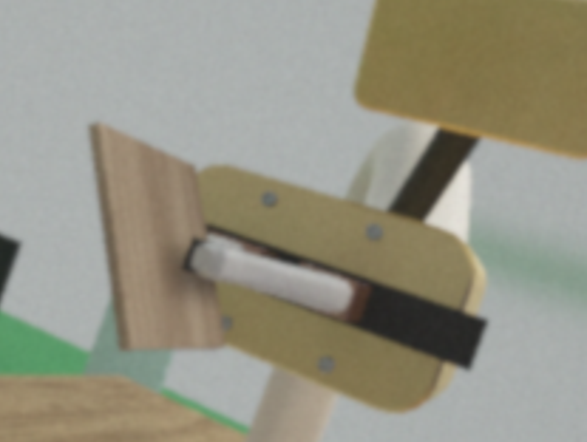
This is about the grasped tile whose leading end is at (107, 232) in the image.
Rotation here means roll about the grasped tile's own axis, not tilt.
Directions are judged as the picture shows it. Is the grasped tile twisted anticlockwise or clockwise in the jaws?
anticlockwise

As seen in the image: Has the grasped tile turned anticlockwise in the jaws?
yes

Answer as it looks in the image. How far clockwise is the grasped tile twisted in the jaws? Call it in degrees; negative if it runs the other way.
-32
